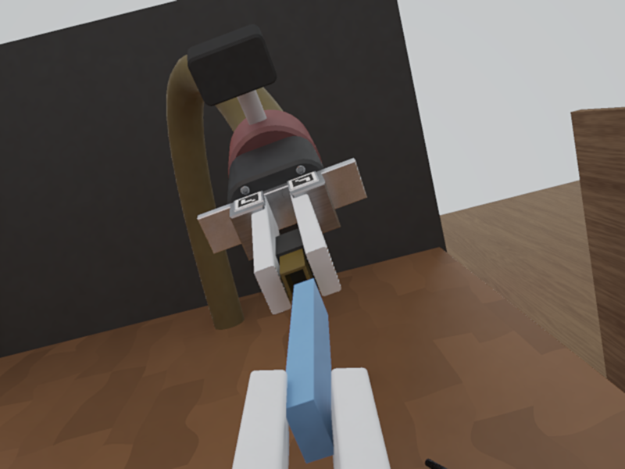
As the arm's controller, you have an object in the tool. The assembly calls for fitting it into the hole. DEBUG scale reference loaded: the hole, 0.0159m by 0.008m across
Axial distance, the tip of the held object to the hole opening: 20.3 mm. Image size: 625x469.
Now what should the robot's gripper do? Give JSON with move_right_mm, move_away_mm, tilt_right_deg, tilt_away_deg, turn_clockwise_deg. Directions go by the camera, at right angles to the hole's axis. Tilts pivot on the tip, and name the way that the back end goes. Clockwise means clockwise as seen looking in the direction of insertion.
{"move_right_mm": -3.6, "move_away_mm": 2.4, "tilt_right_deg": 4, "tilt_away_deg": -1, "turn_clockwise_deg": 1}

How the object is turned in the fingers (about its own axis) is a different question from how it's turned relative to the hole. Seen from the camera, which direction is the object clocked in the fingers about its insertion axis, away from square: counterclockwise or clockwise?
counterclockwise
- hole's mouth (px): (300, 289)
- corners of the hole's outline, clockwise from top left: (284, 275), (302, 268), (316, 302), (297, 309)
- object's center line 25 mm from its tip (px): (310, 328)
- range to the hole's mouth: 22.4 cm
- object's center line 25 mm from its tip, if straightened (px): (315, 326)
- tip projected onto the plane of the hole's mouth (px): (308, 282)
